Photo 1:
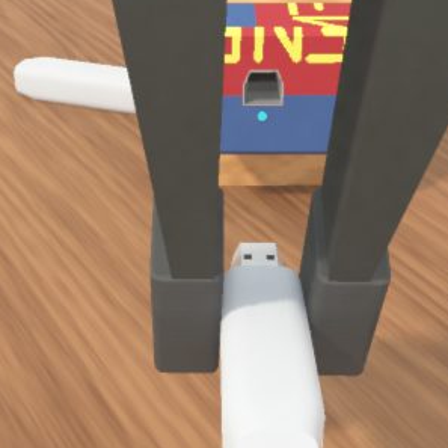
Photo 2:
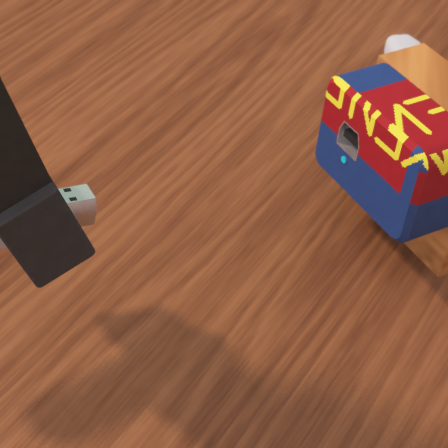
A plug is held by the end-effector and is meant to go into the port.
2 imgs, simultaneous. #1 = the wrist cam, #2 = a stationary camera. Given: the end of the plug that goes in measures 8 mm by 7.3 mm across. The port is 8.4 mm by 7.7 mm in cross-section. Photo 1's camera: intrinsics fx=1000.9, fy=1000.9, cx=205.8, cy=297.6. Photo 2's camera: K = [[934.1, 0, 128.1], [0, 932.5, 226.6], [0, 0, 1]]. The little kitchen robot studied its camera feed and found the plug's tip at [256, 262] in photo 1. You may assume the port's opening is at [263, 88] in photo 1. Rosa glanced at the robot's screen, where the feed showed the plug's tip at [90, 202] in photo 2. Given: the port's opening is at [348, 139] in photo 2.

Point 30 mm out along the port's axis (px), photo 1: [270, 149]
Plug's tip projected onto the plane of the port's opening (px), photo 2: [339, 127]
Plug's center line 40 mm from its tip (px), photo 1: [269, 397]
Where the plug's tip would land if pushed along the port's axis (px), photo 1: [243, 83]
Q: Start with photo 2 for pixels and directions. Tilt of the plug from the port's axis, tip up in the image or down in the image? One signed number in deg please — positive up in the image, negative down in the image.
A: -6
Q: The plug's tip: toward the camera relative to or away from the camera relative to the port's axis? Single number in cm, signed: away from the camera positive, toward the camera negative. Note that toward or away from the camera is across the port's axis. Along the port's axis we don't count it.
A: +0.24
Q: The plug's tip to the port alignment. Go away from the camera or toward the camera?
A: Toward
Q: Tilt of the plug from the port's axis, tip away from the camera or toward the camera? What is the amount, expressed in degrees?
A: Away, 5°
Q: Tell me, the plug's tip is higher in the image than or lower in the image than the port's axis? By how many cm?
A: Higher, 0.39 cm
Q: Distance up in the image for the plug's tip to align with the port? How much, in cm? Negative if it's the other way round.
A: -0.39
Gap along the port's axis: 7.30 cm
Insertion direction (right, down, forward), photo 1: [0.00, -0.57, 0.82]
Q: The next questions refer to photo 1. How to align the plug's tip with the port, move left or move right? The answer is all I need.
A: Right
